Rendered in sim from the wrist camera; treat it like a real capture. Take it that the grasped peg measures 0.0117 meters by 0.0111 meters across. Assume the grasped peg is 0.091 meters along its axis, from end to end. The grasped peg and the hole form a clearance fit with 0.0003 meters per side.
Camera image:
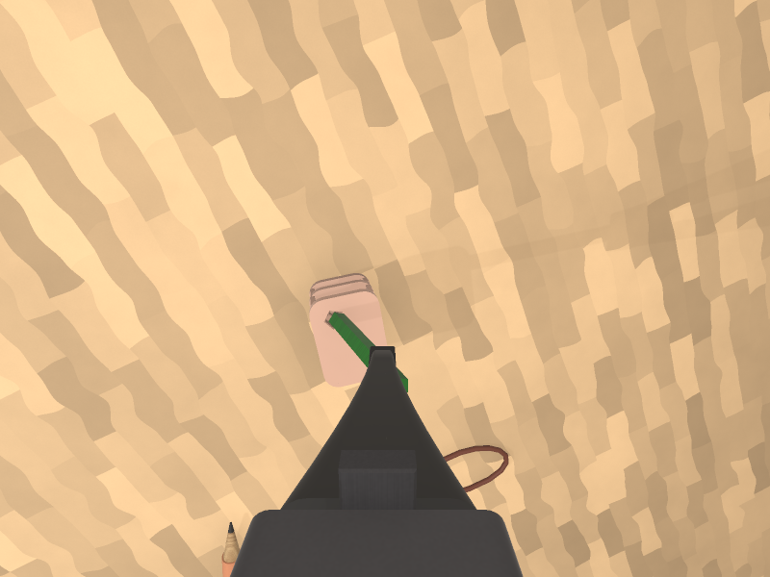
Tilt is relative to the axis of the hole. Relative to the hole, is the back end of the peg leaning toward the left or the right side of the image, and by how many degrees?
Toward the right side, 15 degrees

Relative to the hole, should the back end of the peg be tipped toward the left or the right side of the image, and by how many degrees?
Toward the left side, 15 degrees

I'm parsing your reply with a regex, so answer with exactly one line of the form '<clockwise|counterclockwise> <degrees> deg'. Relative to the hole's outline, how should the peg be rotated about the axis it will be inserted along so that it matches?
counterclockwise 10 deg

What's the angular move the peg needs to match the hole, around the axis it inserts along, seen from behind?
10 degrees counterclockwise

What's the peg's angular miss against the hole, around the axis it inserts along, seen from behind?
10 degrees clockwise

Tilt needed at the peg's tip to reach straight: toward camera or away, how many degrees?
Away, 3°

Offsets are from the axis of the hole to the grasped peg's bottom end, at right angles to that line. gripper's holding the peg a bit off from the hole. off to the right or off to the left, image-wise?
to the right
